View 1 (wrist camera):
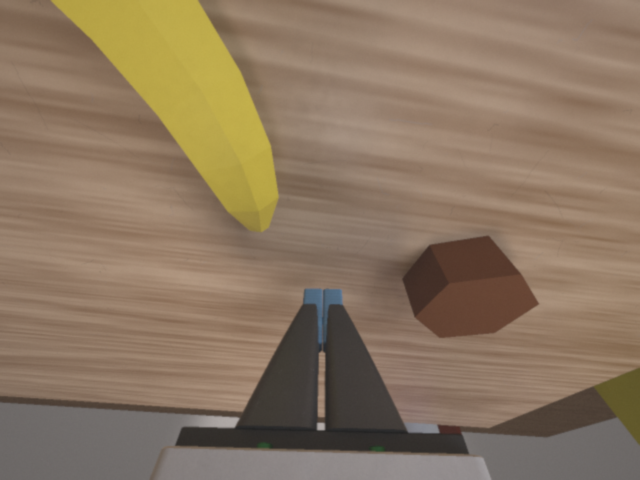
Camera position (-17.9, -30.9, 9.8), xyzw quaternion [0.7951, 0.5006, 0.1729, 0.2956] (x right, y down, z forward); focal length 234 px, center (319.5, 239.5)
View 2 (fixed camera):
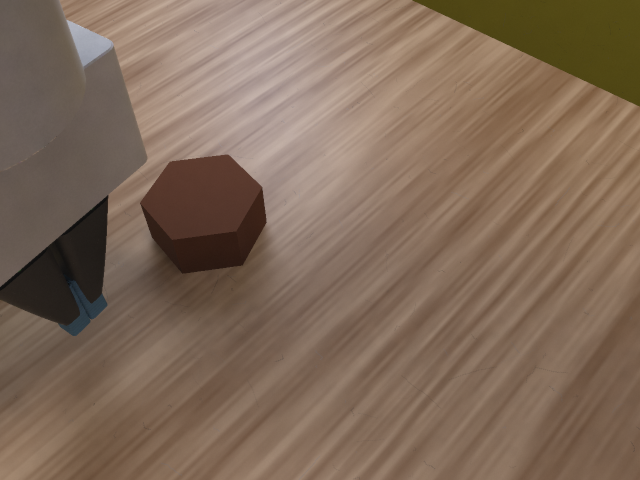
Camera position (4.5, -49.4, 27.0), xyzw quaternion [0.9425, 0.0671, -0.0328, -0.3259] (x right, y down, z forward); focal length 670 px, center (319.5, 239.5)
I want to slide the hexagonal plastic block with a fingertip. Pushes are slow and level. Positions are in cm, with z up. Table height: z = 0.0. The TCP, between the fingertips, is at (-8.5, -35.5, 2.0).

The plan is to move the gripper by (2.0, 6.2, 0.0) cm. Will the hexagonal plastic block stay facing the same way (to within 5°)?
No.

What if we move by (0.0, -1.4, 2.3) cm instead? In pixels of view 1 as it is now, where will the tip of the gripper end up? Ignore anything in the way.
(296, 341)
